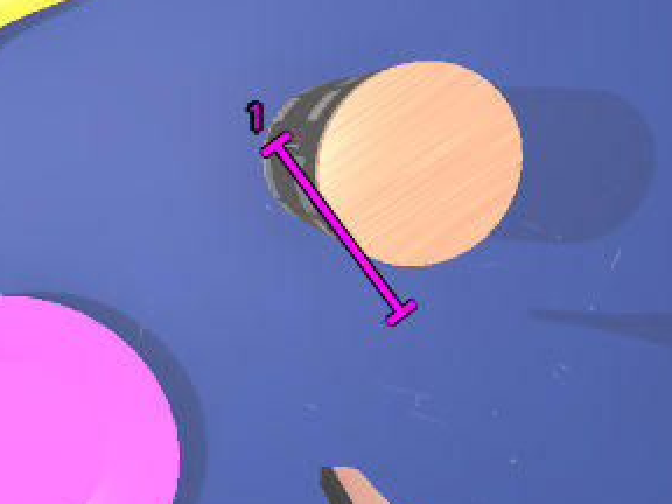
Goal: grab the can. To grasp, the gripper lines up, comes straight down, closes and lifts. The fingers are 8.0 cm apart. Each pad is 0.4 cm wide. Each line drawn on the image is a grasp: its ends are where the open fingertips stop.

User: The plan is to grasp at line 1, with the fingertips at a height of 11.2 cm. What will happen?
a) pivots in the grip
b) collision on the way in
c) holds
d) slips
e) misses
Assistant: e
